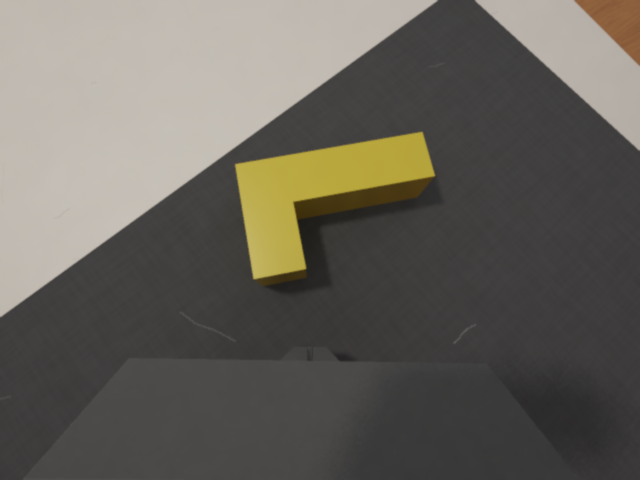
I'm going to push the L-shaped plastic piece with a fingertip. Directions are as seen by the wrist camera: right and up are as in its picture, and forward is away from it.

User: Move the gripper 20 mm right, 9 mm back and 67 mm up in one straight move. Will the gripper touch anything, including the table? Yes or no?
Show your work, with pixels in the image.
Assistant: Path of the gripper's tip: (309, 352) to (358, 196)
Height above the table: 23 mm to 48 mm
Nothing is in the way.
Answer: No
